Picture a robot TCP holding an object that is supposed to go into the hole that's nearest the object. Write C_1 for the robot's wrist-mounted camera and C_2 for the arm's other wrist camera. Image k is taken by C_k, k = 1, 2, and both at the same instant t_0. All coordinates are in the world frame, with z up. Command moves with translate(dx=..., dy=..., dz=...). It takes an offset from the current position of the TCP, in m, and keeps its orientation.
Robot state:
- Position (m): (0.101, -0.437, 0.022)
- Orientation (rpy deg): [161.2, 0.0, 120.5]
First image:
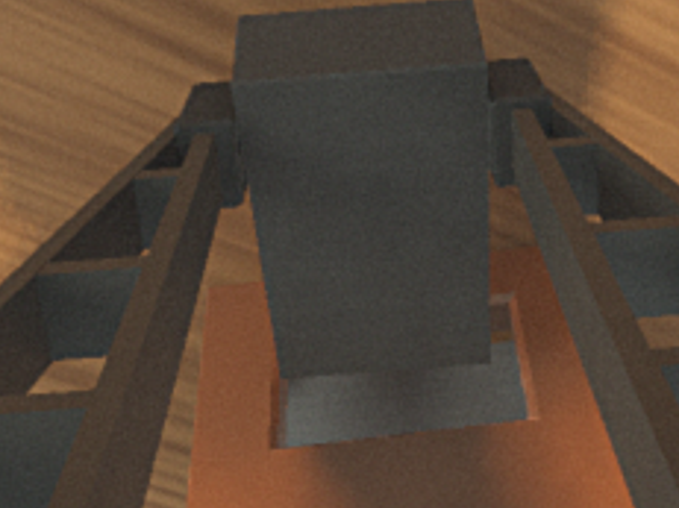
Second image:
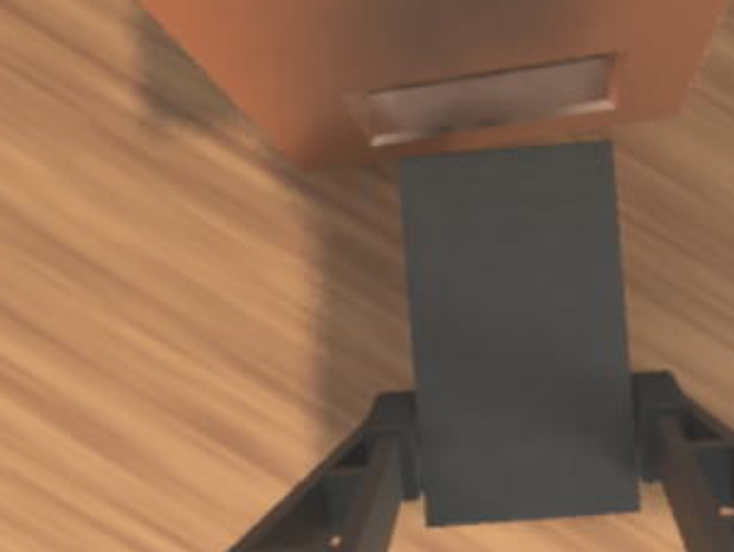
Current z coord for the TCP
0.022
